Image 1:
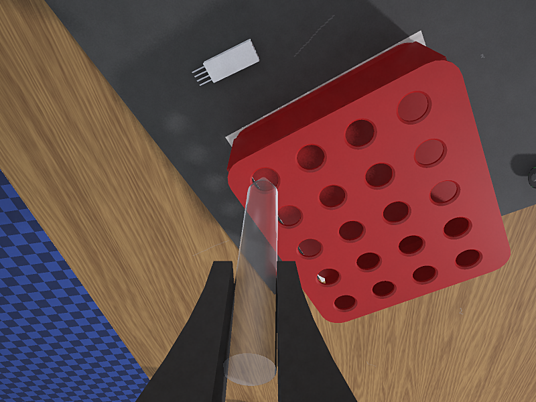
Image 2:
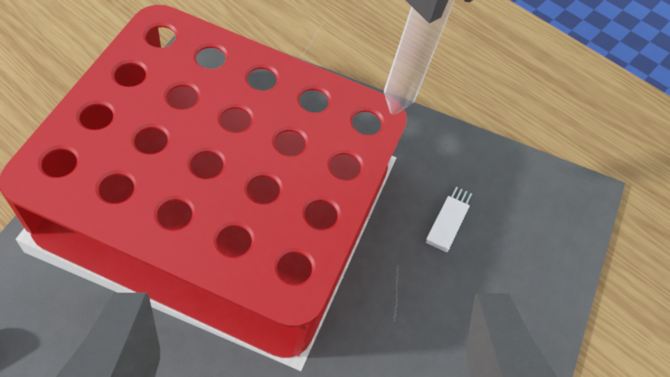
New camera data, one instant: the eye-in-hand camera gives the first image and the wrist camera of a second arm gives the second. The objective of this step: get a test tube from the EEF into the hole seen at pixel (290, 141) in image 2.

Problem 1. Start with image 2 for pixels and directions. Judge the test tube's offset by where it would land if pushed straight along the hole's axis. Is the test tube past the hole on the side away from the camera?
Yes

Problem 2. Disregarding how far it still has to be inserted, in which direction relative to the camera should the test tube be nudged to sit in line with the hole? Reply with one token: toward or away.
toward

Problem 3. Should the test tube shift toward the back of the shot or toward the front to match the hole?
Toward the front

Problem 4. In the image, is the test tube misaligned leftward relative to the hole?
No

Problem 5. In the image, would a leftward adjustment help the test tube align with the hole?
Yes

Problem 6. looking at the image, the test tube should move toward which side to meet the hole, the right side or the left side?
the left side
